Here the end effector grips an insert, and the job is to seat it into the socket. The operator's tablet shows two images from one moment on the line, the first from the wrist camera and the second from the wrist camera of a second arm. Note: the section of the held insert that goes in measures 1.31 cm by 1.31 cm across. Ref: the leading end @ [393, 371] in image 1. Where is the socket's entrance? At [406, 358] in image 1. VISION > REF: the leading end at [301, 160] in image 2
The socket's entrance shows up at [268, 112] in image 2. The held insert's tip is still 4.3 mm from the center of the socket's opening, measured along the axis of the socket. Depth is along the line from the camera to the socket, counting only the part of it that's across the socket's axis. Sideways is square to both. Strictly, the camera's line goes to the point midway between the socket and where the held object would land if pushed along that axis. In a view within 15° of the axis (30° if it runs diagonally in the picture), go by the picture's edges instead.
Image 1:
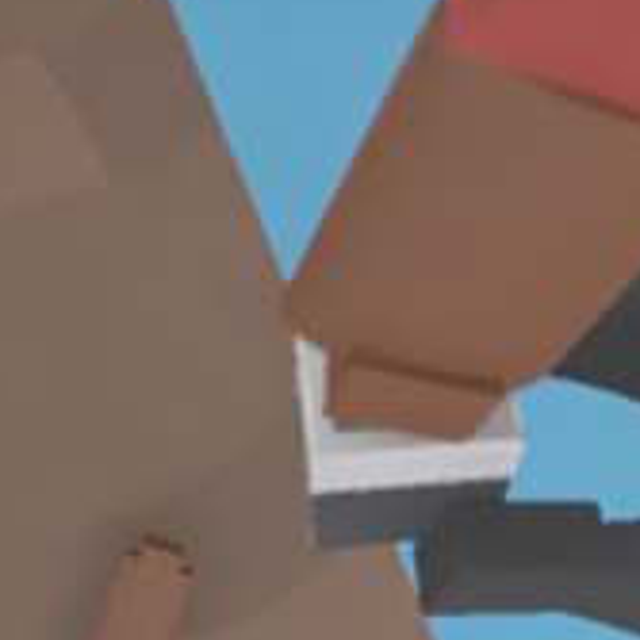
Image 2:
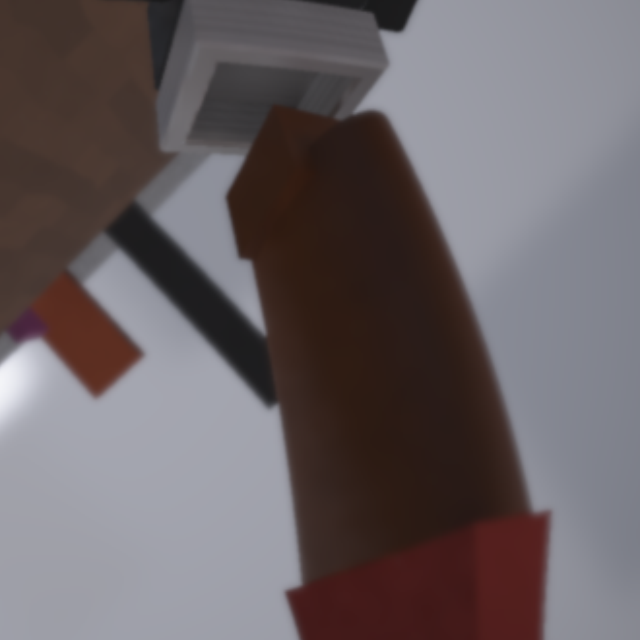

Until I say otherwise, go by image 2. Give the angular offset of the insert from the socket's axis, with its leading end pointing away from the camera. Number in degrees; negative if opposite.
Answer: 16

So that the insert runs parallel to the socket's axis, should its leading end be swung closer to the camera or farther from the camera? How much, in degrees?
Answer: 16° closer

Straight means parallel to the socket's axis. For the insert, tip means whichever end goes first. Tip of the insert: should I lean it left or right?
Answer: Right.

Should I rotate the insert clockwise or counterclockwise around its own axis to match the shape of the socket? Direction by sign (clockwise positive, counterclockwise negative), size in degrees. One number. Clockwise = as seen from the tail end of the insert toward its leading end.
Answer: -8

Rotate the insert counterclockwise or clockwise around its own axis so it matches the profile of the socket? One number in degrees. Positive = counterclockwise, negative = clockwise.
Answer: 8

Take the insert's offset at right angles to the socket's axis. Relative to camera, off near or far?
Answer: Far
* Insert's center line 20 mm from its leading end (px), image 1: [485, 239]
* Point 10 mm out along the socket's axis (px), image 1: [413, 299]
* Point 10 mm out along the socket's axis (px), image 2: [282, 199]
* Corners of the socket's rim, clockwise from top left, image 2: [219, 64], [356, 80], [305, 150], [187, 142]
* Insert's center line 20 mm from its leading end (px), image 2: [354, 325]
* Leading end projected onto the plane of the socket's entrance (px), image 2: [295, 124]
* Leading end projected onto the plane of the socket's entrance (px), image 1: [390, 395]

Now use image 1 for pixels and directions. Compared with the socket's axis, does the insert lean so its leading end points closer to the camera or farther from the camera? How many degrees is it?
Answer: 4° closer

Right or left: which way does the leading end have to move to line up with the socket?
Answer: Right

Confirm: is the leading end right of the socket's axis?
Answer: No
